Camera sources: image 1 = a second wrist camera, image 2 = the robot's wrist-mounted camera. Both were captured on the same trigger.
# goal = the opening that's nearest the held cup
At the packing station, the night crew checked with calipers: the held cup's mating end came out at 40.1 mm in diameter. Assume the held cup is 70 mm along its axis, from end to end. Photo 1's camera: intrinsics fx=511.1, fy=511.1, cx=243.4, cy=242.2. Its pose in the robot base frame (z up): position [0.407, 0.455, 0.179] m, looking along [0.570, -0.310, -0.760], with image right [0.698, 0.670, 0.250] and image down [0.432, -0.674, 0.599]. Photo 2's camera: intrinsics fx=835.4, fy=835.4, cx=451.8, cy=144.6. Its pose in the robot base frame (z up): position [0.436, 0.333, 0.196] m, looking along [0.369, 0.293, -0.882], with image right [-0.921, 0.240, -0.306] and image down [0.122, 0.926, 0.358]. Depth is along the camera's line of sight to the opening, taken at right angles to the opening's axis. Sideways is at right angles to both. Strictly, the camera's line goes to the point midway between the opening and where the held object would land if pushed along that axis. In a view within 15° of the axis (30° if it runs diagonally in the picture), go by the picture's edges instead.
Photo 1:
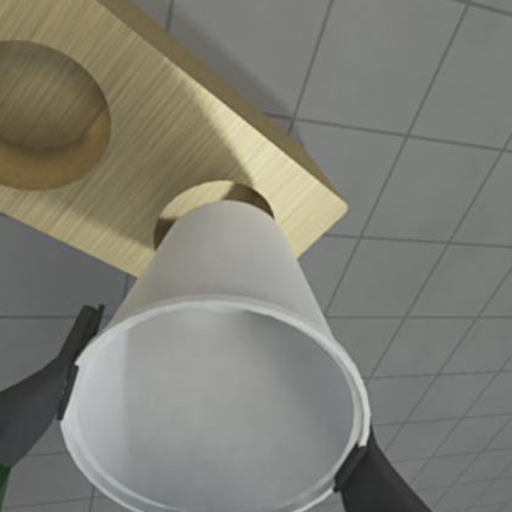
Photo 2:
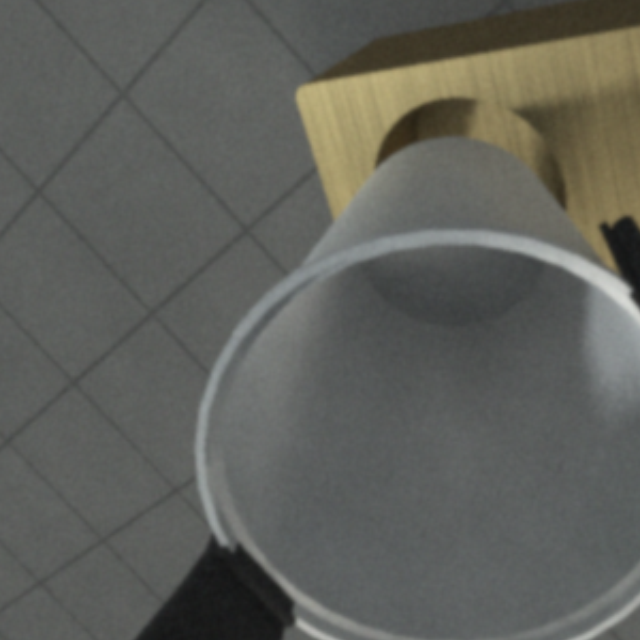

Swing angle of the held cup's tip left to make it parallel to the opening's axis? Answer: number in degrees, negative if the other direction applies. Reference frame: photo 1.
11

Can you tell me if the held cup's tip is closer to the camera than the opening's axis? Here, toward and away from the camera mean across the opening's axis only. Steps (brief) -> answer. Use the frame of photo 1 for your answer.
Photo 1: tip at [226, 259], opening at [215, 235]
Photo 2: tip at [453, 235], opening at [467, 192]
Let g be the gap along the axis, d the offset away from photo 1's camera, and s the offset to the right in photo 1
s ≈ 0.6 mm
In photo 1 it looks 8.4 mm out along the axis: 0.62 g + 0.78 d = 8.4
In photo 2 it looks 2.7 mm across the axis (right is positive): -0.97 d + 0.23 s = 2.7
Solving: g = 16.9 mm, d = -2.6 mm
Answer: yes

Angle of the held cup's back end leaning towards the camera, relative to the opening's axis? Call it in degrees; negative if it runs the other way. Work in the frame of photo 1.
15
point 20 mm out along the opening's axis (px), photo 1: [229, 272]
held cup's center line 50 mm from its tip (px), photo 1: [219, 364]
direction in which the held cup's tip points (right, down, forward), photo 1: [0.00, -0.44, 0.90]
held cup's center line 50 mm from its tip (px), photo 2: [454, 376]
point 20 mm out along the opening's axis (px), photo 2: [436, 235]
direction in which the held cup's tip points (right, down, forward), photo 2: [0.00, -0.28, 0.96]
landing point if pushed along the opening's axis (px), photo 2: [477, 199]
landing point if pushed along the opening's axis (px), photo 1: [215, 228]
